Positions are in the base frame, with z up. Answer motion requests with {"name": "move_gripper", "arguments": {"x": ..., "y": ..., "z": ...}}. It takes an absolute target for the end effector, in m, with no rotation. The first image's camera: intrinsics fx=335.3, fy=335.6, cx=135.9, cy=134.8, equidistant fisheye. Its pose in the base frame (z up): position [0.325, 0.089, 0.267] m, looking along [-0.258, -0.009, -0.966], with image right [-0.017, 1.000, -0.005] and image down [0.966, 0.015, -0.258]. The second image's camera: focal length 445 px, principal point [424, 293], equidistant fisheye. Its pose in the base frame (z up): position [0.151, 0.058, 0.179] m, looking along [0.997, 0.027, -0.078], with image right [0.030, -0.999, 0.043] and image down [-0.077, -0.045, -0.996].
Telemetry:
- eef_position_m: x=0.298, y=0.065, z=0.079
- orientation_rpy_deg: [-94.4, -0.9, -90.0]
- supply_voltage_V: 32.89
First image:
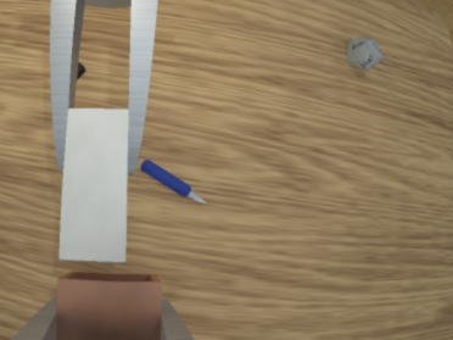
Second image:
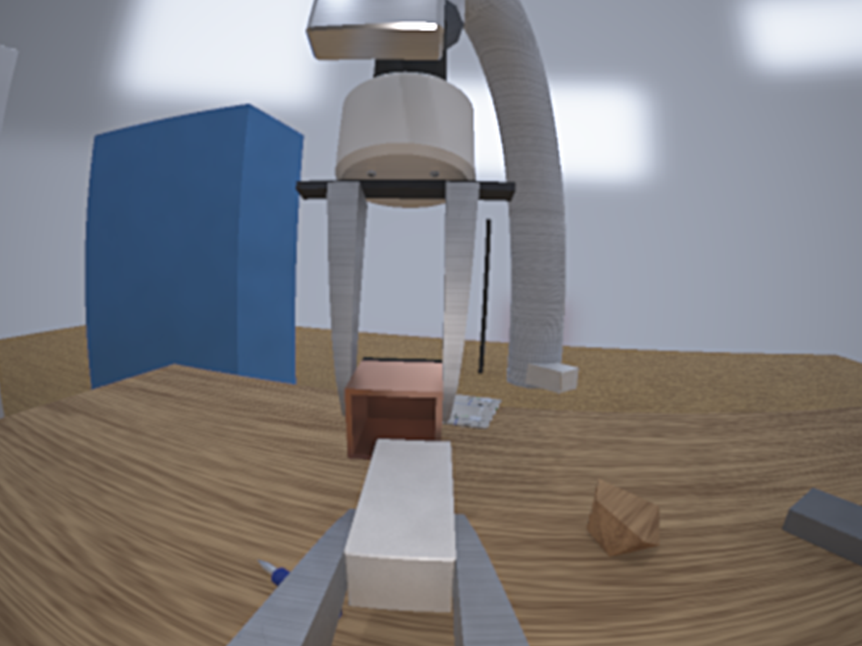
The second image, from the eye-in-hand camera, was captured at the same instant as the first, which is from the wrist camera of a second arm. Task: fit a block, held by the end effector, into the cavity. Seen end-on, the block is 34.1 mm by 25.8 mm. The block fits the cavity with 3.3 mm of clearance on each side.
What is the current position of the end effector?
x=0.298, y=0.065, z=0.079
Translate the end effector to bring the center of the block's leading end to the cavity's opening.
{"name": "move_gripper", "arguments": {"x": 0.304, "y": 0.076, "z": 0.095}}
